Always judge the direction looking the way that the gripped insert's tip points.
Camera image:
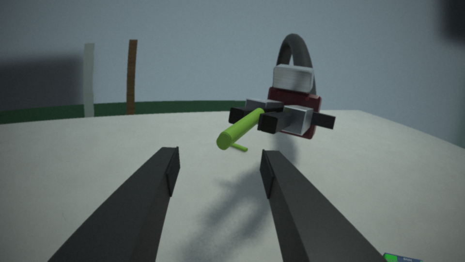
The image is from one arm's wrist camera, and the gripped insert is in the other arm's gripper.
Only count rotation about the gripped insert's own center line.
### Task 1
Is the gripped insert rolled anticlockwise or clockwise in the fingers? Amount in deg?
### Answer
28 deg anticlockwise

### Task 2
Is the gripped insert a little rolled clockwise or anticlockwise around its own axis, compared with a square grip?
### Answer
Anticlockwise
